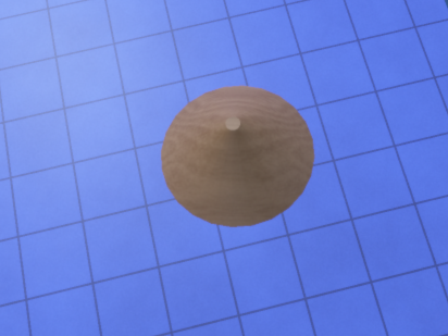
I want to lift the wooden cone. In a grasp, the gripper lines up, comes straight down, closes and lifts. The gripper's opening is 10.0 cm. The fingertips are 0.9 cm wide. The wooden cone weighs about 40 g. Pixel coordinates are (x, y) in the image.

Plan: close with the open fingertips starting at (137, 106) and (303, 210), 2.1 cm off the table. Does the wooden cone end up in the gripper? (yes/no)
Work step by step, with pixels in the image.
Way in: clear.
The fingers overlap it by 1.0 cm from their tips.
They meet a corner or a slope.
That's too steep for friction to hold.
Answer: no
